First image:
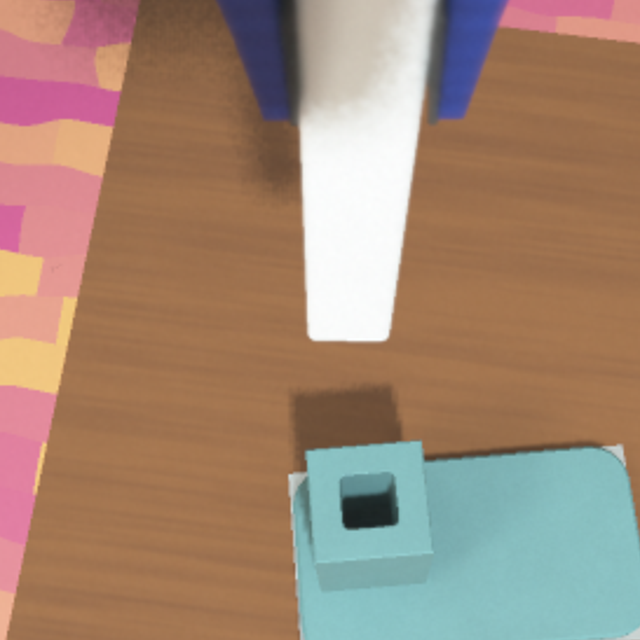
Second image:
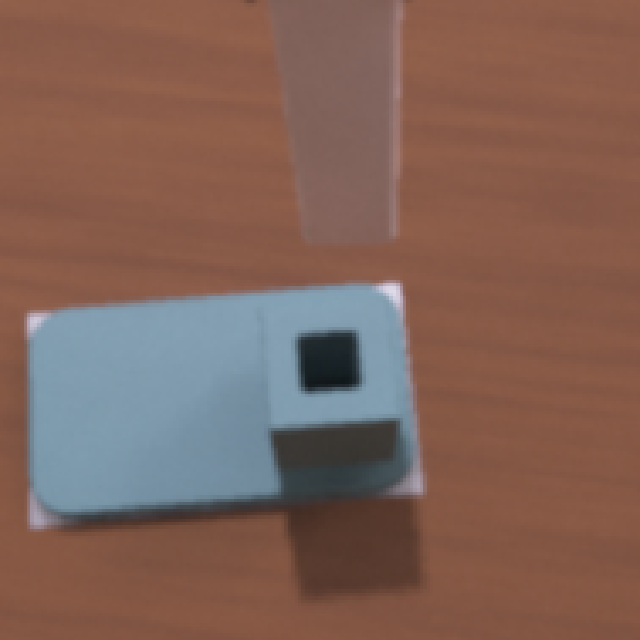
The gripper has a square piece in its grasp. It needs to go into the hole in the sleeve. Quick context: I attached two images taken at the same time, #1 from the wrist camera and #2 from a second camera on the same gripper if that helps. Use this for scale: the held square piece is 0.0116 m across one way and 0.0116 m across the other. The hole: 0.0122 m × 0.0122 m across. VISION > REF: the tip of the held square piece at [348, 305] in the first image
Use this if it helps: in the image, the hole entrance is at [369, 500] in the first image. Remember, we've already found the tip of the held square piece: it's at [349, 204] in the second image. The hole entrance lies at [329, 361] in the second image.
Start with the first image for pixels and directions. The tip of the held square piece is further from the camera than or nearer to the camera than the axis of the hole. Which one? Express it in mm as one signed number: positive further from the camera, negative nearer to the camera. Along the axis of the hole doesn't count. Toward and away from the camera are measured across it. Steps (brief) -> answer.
The first image: leading end at [348, 305], hole at [369, 500]
The second image: leading end at [349, 204], hole at [329, 361]
Let g be the gap along the axis, d the offset away from the first image's camera, and s the offset to the right in the first image
s ≈ -2.8 mm
In the first image it looks 28.1 mm out along the axis: 0.26 g + 0.96 d + 0.02 s = 28.1
In the second image it looks 20.1 mm out along the axis: 0.31 g - 0.95 d - 0.01 s = 20.1
Solving: g = 84.5 mm, d = 6.4 mm
=> 6.4
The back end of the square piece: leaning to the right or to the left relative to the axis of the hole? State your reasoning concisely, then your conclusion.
Leading end at [348, 305]
50 mm back along its center line: [359, 86]
If it were straight, that would be at [339, 84]
The difference has a component of 19.9 px to the right
At about 10.1 px/mm, that's 19.9 / 10.1 = 2.0 mm
Its back end leans asin(2.0 / 50) = 2° that way, so its leading end points to the left
=> right
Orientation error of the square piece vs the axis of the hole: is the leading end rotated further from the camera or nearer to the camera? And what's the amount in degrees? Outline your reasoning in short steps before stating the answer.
Leading end at [348, 305]
50 mm back along its center line: [359, 86]
If it were straight, that would be at [339, 84]
The difference has a component of 2.2 px nearer to the camera
At about 8.5 px/mm, that's 2.2 / 8.5 = 0.3 mm
Its back end leans asin(0.3 / 50) = 0° that way
=> 0 degrees
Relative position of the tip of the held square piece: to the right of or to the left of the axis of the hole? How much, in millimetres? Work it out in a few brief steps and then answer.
Leading end at [348, 305], hole at [369, 500]
Gap along the axis ≈ 83.8 mm
Pushed straight in, it lands at [355, 471]
Its miss has a component of 12.9 px to the left
Scale that way ≈ 4.58 px/mm
Offset = 12.9 / 4.58 = 2.8 mm
=> 2.8 mm left
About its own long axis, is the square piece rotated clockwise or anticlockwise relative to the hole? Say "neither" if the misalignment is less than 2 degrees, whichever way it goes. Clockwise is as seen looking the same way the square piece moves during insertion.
clockwise
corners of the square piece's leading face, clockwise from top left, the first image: [312, 271], [384, 272], [385, 338], [311, 338]
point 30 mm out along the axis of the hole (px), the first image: [369, 459]
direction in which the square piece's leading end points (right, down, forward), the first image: [-0.03, 0.31, 0.95]
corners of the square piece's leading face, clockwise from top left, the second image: [308, 168], [389, 166], [391, 240], [308, 242]
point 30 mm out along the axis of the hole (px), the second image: [328, 307]
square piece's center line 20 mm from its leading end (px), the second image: [344, 125]
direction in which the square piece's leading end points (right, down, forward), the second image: [0.04, 0.31, 0.95]
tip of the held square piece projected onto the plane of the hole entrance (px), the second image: [344, 392]
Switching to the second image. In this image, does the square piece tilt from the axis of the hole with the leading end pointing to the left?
no
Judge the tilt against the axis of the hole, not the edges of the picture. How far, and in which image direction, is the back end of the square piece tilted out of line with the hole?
2° to the left
